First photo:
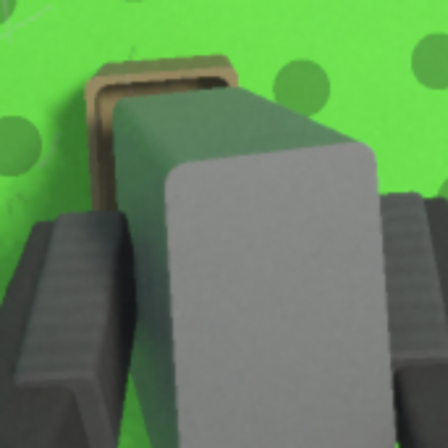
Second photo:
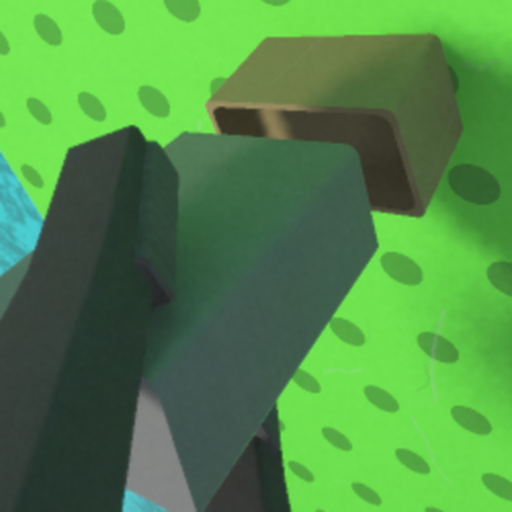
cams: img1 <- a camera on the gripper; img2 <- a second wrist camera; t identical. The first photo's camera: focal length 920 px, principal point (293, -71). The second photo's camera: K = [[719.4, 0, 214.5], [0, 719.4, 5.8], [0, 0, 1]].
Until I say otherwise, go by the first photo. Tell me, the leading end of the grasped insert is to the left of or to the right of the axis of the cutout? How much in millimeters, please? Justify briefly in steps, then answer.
Leading end at (189, 223), cutout at (169, 204)
Gap along the axis ≈ 12.4 mm
Pushed straight in, it lands at (189, 202)
Its miss has a component of 19.4 px to the right
Scale that way ≈ 6.56 px/mm
Offset = 19.4 / 6.56 = 3.0 mm
Final answer: right, 3.0 mm

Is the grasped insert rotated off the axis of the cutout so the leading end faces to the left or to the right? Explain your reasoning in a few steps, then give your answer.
Leading end at (189, 223)
30 mm back along its center line: (237, 291)
If it were straight, that would be at (192, 296)
The difference has a component of 44.6 px to the right
At about 9.24 px/mm, that's 44.6 / 9.24 = 4.8 mm
Its back end leans asin(4.8 / 30) = 9° that way, so its leading end points to the left
Final answer: left

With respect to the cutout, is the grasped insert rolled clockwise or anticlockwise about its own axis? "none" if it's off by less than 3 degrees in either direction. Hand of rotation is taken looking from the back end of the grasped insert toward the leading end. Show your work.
Across its leading end, its midline runs from (118, 233) to (257, 213)
Matched to the cutout, that would run from (118, 233) to (257, 213)
So it's rolled about 0°
Final answer: none

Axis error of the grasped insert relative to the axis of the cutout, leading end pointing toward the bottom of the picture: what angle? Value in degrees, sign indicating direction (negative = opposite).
1

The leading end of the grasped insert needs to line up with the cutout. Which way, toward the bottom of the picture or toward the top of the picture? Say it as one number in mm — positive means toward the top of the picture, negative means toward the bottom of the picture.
-0.2

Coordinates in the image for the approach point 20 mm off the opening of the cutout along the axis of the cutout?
(168, 241)

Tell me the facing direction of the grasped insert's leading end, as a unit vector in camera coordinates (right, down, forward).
[-0.28, 0.06, 0.96]

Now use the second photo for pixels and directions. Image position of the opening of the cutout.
(307, 156)

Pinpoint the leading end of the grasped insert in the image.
(271, 188)

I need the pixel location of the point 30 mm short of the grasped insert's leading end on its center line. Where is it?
(164, 300)

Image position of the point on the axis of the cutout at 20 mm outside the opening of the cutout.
(256, 232)

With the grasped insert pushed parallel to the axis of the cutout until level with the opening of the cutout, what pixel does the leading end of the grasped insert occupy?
(303, 143)

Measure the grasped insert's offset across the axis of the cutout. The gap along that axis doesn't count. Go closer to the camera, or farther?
Farther.

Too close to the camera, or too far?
Too close.
